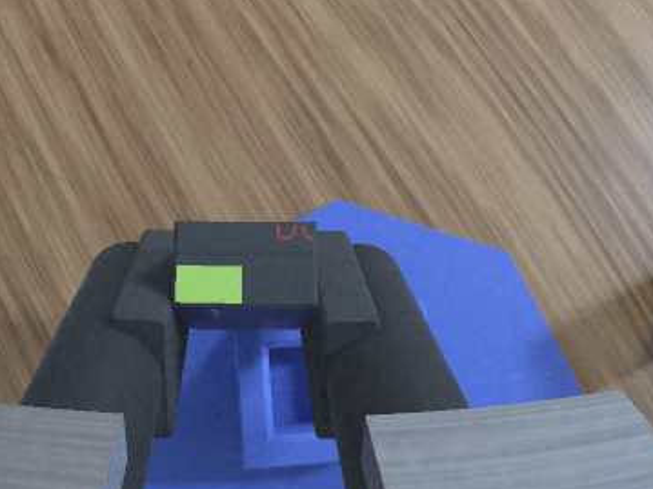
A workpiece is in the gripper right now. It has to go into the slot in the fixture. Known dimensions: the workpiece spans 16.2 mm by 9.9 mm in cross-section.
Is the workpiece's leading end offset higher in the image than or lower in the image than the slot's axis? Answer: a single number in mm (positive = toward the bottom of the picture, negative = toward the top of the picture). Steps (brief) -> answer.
Tip at (244, 299), slot at (336, 387)
Gap along the axis ≈ 4.0 mm
Pushed straight in, it lands at (244, 300)
Its miss has a component of 88.0 px toward the top of the picture
Scale that way ≈ 6.1 px/mm
Offset = 88.0 / 6.1 = 14.4 mm
Answer: -14.4
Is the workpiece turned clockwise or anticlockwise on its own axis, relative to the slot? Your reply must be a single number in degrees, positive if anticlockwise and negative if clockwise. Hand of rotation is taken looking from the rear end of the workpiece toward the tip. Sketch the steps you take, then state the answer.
Across its tip, its midline runs from (195, 298) to (294, 299)
Matched to the slot, that would run from (195, 301) to (293, 295)
So it's rolled about 4° clockwise
Answer: -4
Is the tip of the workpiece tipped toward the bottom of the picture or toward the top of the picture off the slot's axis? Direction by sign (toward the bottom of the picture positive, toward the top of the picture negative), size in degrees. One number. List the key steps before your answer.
Tip at (244, 299)
30 mm back along its center line: (245, 268)
If it were straight, that would be at (244, 287)
The difference has a component of 19.9 px toward the top of the picture
At about 8.54 px/mm, that's 19.9 / 8.54 = 2.3 mm
Its rear end leans asin(2.3 / 30) = 4° that way, so its tip points toward the bottom of the picture
Answer: 4
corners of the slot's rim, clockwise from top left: (268, 348), (396, 336), (403, 423), (274, 436)
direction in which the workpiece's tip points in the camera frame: [-0.03, 0.42, 0.91]
